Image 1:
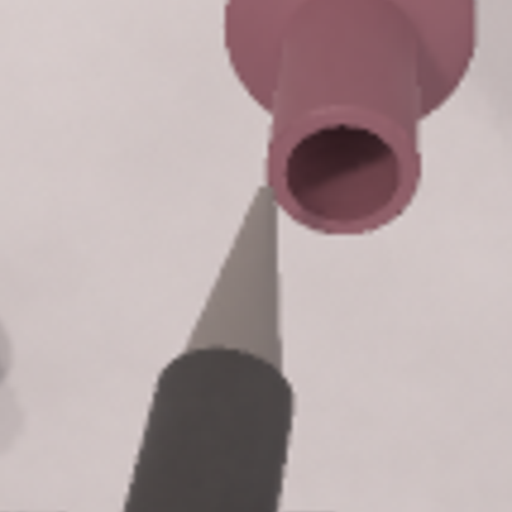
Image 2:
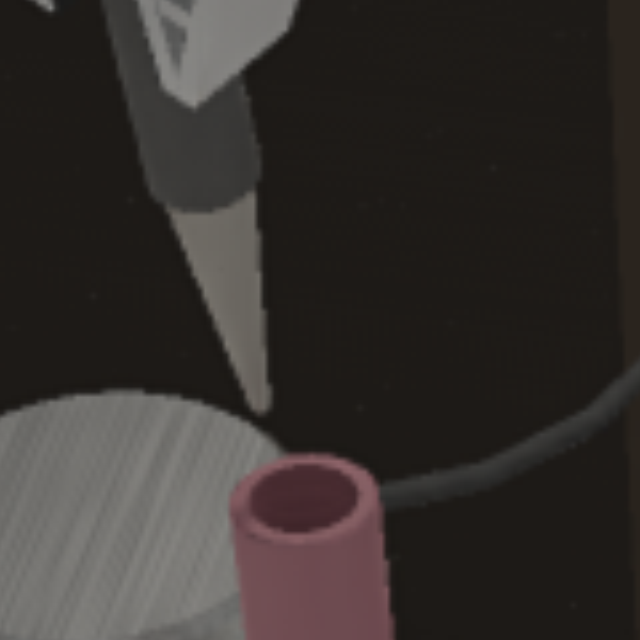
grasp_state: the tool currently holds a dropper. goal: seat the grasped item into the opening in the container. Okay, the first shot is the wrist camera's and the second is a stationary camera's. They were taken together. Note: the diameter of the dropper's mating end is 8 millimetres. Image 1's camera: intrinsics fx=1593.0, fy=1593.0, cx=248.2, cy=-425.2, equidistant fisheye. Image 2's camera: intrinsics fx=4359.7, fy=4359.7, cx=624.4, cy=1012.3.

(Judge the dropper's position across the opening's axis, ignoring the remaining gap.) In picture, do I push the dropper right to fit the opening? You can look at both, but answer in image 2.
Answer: Yes

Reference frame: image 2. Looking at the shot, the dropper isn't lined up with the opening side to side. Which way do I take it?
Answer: Right

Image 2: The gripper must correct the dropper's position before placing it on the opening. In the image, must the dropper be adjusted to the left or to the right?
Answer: To the right

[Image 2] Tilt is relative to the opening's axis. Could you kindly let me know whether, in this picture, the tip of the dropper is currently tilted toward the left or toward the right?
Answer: The tip is tilted toward the right.

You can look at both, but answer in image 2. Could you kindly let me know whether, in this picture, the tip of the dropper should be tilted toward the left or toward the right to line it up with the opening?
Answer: The tip should be tilted toward the left.

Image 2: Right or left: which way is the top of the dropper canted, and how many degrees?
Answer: Left, 5 degrees

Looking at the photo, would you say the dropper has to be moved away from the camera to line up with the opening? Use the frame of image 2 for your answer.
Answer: No

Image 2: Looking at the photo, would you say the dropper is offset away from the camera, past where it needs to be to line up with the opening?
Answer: Yes
